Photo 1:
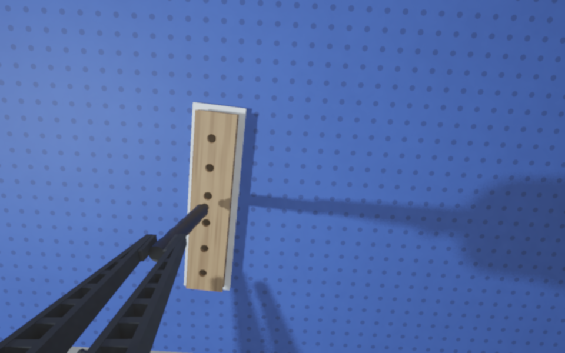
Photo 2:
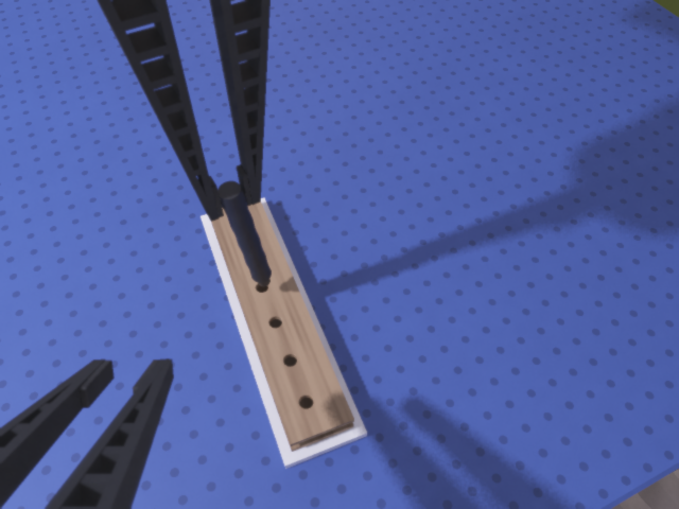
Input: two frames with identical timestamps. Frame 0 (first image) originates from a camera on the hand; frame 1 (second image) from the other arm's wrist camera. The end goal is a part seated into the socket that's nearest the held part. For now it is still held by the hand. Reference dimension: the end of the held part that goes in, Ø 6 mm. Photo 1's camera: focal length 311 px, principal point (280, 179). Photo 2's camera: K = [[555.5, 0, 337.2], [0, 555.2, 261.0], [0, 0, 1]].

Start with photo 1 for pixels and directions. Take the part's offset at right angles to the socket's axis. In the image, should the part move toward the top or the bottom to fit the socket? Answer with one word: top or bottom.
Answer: top
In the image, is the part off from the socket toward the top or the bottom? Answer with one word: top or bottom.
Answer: bottom
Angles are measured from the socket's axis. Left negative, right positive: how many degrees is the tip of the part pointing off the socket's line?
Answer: 6°
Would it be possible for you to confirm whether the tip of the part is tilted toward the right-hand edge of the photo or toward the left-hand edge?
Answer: It is tilted toward the right-hand edge.
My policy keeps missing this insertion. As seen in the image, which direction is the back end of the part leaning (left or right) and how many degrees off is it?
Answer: Left, 6 degrees
